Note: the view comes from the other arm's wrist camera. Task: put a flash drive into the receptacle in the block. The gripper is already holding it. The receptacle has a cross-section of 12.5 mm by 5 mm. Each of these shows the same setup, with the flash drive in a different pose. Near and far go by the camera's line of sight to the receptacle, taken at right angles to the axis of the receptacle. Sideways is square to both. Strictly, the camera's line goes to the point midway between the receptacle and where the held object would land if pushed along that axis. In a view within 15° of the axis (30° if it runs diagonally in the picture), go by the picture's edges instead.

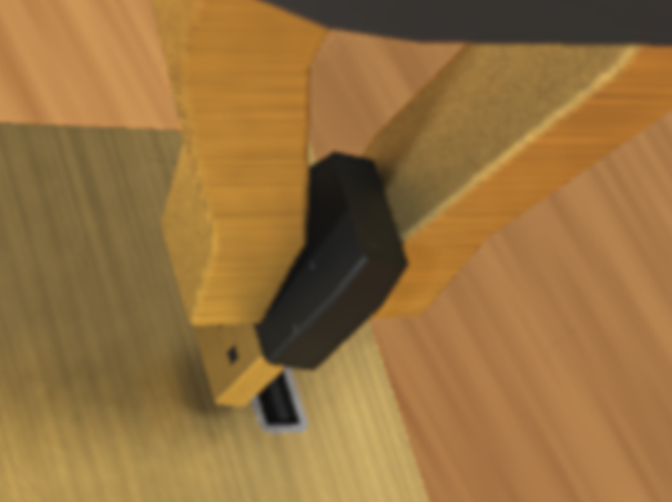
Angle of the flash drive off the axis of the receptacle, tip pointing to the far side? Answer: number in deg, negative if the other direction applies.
-7.7

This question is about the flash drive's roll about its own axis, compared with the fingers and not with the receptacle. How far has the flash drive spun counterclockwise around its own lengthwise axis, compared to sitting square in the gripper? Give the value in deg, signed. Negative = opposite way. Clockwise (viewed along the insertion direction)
+0.1

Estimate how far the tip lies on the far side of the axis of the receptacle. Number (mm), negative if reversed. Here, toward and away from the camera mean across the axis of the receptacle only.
-5.6

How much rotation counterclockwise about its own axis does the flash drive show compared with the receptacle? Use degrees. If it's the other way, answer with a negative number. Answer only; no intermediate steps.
-1.3

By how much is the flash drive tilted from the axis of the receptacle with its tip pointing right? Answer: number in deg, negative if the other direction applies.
-7.2

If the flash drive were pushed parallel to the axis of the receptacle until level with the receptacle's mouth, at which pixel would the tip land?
x=207, y=378

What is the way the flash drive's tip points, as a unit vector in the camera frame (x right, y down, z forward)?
[-0.58, 0.40, 0.71]

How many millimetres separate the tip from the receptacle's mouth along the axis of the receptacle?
3.2 mm

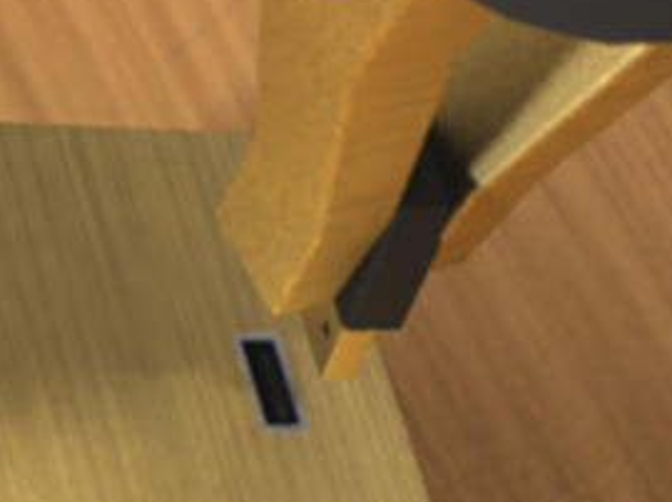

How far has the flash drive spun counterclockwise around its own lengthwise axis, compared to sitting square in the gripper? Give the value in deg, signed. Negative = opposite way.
-19.1

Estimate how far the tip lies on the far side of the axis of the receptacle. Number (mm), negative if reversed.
+3.4

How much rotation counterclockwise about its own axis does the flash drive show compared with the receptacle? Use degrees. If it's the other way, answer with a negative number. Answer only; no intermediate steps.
-3.8

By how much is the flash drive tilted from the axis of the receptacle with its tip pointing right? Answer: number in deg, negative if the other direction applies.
+9.3

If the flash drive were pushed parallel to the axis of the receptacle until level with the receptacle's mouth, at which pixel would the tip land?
x=297, y=377

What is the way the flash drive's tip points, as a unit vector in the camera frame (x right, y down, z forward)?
[-0.29, 0.47, 0.84]

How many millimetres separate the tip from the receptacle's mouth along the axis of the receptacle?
8.2 mm

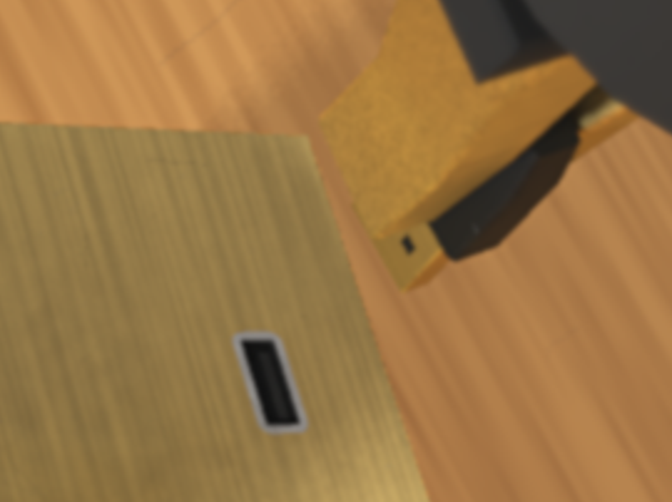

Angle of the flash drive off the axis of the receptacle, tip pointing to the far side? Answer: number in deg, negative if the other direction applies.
+5.4

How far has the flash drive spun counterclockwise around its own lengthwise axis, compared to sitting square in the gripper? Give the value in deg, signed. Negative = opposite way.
+0.3

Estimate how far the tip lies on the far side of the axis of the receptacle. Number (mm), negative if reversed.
+1.5

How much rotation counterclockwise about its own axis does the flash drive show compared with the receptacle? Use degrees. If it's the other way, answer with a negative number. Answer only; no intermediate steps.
+17.1

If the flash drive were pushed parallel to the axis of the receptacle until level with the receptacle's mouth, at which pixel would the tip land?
x=285, y=382

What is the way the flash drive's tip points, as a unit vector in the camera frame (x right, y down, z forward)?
[-0.42, 0.28, 0.86]

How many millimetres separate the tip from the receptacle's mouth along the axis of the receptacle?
29.5 mm

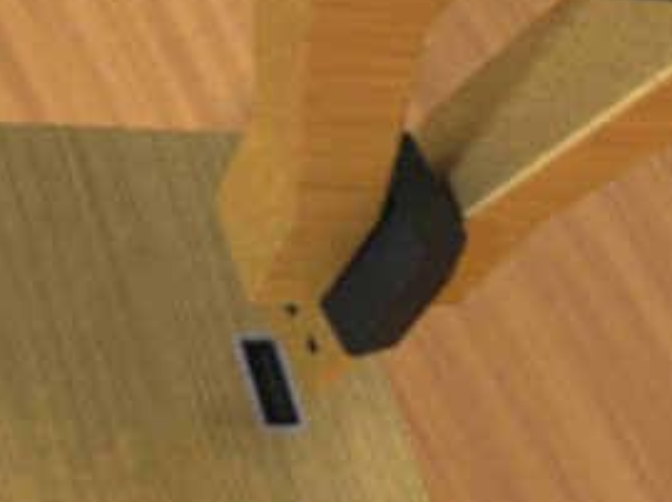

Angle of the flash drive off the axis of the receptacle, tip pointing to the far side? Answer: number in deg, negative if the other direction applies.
+1.1

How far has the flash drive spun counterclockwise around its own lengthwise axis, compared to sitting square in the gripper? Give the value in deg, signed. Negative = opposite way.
+12.9

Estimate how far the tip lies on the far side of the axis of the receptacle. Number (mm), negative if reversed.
-3.4

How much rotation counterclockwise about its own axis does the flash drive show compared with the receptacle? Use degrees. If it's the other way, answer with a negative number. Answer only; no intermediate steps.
+12.9

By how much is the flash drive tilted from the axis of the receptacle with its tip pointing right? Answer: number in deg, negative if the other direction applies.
0.0

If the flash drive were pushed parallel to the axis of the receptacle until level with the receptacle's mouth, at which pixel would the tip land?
x=259, y=400

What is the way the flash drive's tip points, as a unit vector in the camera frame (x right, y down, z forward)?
[-0.42, 0.37, 0.83]

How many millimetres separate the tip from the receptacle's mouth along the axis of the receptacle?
11.6 mm

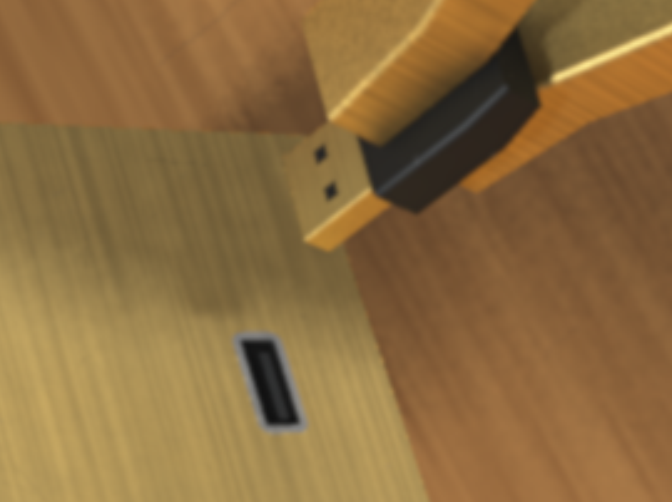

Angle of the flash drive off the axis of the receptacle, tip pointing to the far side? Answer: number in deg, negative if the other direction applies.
-15.1

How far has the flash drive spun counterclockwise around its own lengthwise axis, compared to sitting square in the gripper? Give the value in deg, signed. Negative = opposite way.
0.0

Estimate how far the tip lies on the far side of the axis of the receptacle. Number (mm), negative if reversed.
+6.3

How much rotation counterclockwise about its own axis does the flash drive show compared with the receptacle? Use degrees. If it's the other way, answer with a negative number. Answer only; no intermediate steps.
-4.6

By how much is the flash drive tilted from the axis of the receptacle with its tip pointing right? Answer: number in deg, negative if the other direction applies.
-14.7

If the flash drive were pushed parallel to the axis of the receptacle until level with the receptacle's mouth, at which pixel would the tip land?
x=234, y=308

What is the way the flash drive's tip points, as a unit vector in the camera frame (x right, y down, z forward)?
[-0.71, 0.39, 0.59]

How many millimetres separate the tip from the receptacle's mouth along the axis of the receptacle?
21.6 mm
